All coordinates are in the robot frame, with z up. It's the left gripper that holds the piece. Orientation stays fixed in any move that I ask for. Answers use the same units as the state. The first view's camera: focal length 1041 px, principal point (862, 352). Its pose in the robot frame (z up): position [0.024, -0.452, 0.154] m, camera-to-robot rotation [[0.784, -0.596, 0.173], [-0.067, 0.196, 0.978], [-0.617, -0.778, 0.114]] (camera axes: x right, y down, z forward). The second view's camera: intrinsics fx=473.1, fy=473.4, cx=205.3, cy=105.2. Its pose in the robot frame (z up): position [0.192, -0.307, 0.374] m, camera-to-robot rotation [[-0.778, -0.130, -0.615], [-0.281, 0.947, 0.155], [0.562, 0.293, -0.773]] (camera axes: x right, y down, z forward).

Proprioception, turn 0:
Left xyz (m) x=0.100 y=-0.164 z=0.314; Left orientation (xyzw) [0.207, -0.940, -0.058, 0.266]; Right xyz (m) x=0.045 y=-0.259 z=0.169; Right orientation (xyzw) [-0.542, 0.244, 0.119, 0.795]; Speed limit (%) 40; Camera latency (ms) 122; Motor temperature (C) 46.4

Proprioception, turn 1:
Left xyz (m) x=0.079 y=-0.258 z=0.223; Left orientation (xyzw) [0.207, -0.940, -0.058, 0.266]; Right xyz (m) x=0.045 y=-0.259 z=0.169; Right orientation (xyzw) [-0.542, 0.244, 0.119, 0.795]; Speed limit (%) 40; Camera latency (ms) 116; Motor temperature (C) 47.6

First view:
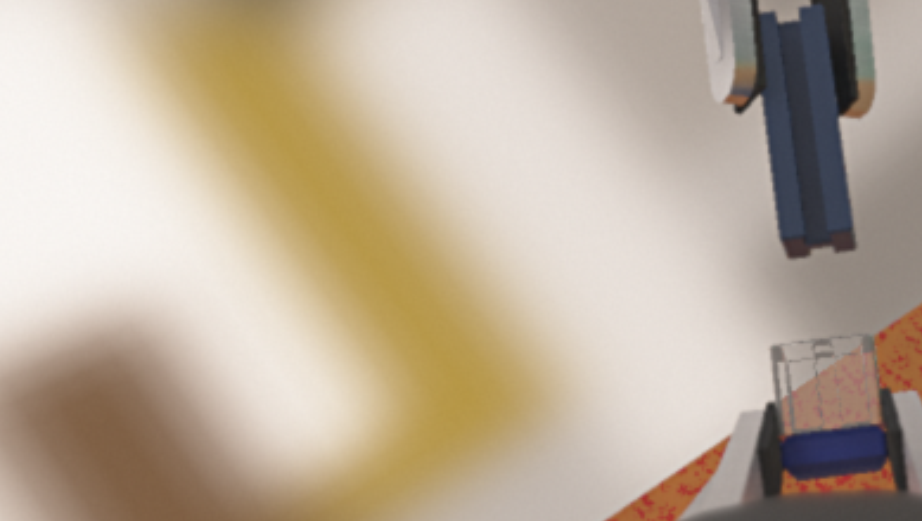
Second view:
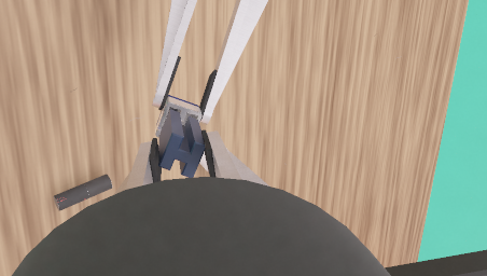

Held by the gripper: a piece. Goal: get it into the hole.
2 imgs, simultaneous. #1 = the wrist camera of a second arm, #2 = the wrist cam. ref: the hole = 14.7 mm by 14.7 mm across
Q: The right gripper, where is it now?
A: x=0.045 y=-0.259 z=0.169
